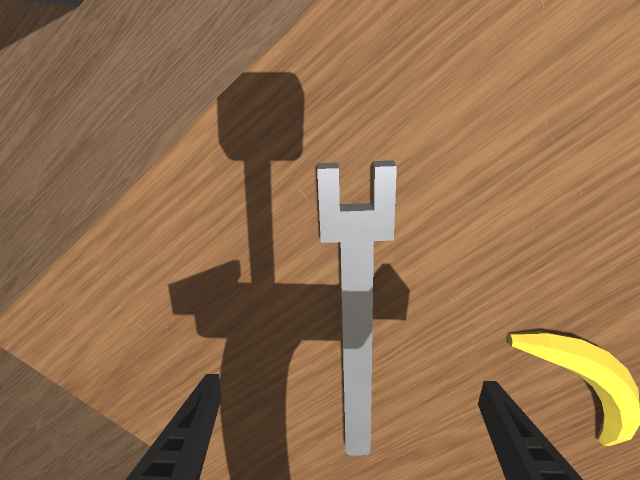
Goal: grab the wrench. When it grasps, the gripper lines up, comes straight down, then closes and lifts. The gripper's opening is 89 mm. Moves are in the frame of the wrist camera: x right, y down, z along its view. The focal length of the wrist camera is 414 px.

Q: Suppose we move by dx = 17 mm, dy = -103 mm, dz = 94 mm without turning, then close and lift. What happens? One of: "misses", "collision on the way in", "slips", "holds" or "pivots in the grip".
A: misses
